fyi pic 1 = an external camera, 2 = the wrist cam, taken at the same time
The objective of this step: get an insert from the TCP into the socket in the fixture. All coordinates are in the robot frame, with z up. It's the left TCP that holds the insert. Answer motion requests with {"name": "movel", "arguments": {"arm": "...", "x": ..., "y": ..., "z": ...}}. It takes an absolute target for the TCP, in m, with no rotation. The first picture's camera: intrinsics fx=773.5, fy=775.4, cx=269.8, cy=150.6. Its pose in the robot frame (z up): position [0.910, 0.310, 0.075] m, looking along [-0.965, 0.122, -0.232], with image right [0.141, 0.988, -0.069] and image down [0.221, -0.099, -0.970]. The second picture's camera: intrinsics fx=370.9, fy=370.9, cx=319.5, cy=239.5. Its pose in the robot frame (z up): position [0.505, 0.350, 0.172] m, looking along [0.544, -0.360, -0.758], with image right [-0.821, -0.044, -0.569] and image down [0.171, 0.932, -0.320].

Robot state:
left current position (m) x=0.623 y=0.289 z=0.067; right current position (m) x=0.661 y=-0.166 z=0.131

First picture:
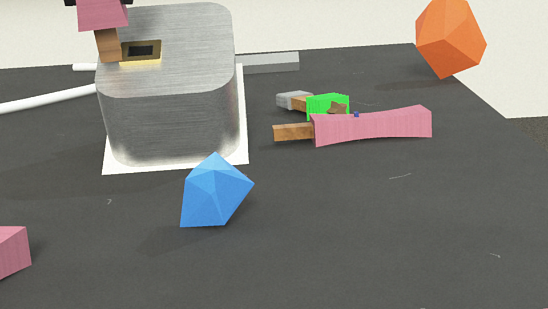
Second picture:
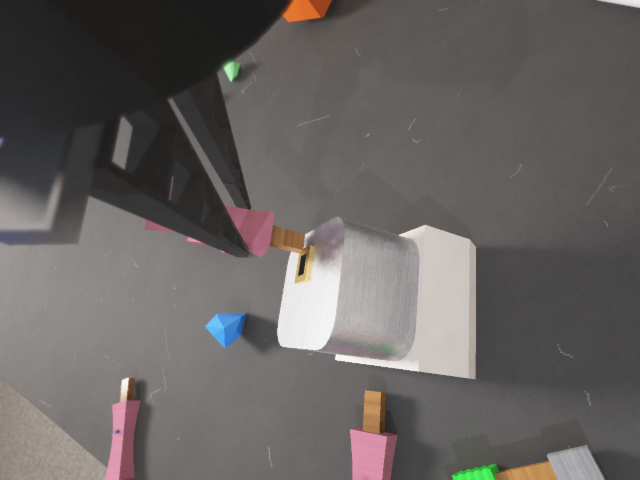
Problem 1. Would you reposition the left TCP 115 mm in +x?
{"name": "movel", "arguments": {"arm": "left", "x": 0.738, "y": 0.289, "z": 0.067}}
